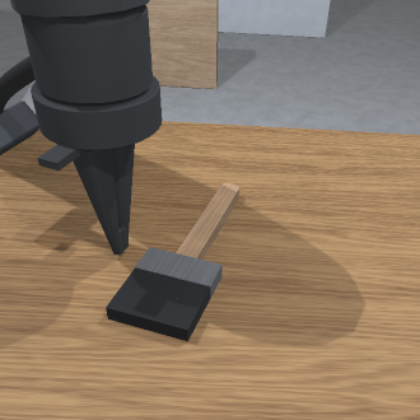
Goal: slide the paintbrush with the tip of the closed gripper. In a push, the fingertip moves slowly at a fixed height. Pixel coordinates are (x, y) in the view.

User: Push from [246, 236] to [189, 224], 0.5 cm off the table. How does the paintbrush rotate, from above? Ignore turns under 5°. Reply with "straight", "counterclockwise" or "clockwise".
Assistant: counterclockwise
